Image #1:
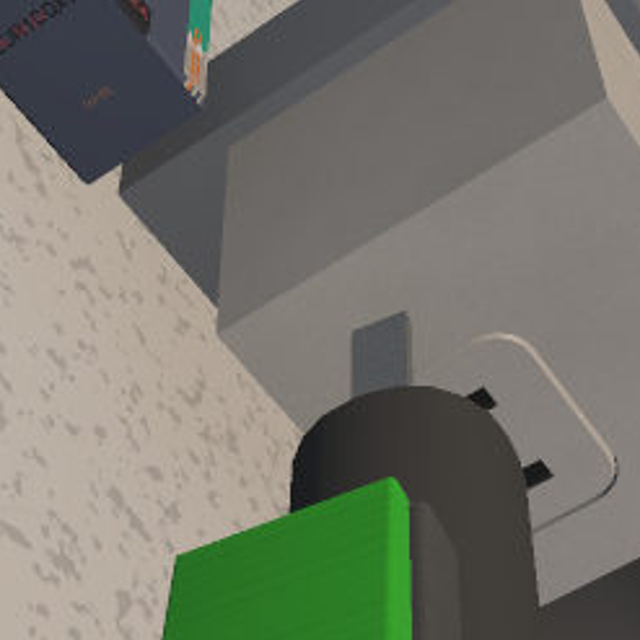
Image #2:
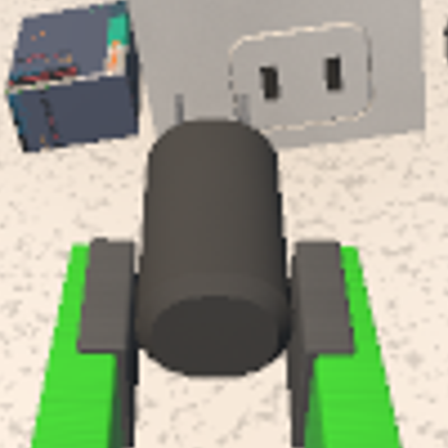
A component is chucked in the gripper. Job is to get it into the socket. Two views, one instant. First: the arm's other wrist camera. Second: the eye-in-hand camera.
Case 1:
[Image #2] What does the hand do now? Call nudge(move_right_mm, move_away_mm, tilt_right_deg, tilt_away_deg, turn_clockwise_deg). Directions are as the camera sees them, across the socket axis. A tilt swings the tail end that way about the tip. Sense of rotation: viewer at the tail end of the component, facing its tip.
nudge(18.5, 0.0, 2, -1, -9)
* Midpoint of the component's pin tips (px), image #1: (405, 369)
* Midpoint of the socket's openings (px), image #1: (490, 448)
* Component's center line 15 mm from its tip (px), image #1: (407, 450)
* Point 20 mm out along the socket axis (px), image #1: (504, 559)
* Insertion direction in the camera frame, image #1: [-0.02, -0.64, 0.77]
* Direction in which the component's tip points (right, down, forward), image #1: [0.01, -0.63, 0.78]
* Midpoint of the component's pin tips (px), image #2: (211, 107)
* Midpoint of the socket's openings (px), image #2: (301, 79)
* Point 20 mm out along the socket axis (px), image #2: (314, 134)
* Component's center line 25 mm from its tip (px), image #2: (212, 185)
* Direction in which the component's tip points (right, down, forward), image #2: [0.01, -0.63, 0.78]
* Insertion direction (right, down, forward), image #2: [-0.02, -0.61, 0.79]
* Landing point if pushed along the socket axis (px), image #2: (210, 92)
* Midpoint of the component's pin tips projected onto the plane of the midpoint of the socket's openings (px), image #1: (403, 340)

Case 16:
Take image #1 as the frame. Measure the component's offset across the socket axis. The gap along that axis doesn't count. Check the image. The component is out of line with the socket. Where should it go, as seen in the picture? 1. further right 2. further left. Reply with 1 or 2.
1
